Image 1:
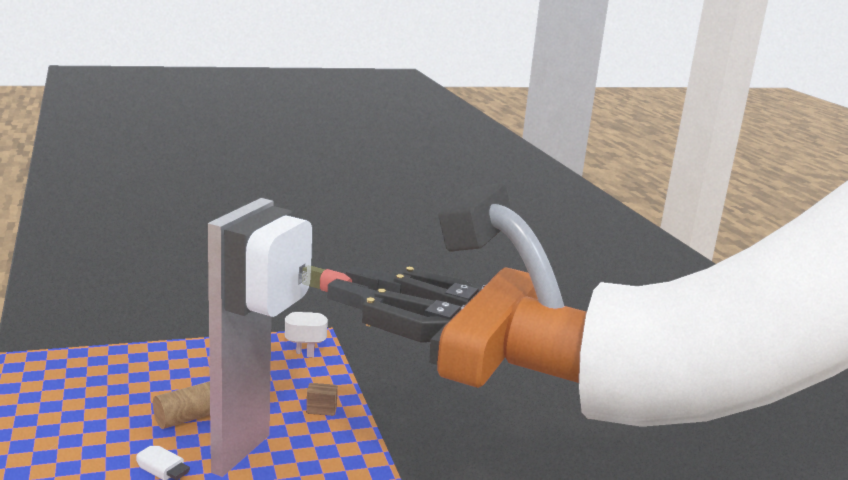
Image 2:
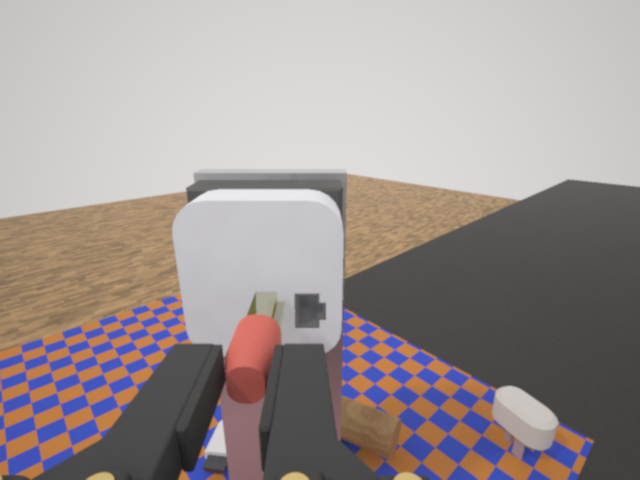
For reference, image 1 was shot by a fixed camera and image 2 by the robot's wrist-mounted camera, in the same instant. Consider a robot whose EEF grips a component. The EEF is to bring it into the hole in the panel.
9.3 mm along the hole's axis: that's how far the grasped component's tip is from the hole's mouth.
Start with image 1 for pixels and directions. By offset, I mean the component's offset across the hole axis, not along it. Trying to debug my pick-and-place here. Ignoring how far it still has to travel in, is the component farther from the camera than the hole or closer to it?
Closer
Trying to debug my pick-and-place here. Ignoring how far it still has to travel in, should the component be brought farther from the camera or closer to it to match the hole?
Farther
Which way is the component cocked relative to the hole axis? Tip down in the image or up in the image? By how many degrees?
0°
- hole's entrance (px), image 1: x=301, y=274
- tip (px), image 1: x=304, y=274
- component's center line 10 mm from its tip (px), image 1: x=317, y=277
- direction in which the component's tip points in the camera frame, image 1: [-0.91, -0.22, 0.36]
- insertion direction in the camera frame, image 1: [-0.91, -0.22, 0.36]
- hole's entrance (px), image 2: x=307, y=311
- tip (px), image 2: x=267, y=308
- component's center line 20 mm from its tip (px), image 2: x=256, y=348
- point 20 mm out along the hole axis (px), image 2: x=304, y=347
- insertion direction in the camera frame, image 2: [0.00, -0.33, 0.94]
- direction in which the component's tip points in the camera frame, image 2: [0.00, -0.33, 0.94]
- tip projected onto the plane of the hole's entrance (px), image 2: x=270, y=293
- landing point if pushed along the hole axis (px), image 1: x=292, y=271
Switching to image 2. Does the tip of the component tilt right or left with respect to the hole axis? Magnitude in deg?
0°
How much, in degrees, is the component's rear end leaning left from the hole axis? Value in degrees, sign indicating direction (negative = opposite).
0
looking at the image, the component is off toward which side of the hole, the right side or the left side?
the left side
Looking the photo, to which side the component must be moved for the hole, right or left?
Right
